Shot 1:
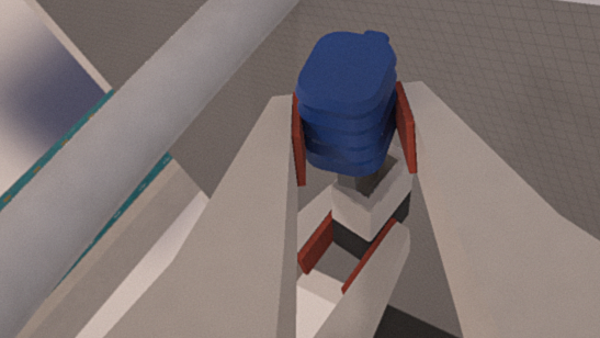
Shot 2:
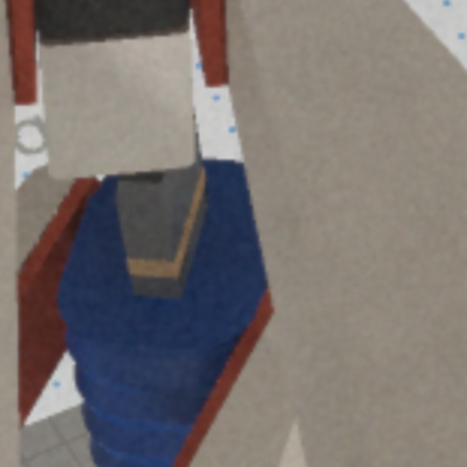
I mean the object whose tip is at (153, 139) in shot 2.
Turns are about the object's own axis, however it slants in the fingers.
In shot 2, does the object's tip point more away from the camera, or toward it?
toward

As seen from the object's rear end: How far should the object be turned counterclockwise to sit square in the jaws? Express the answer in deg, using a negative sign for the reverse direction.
23.4

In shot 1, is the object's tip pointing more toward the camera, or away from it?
away

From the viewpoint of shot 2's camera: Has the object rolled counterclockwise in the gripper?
yes
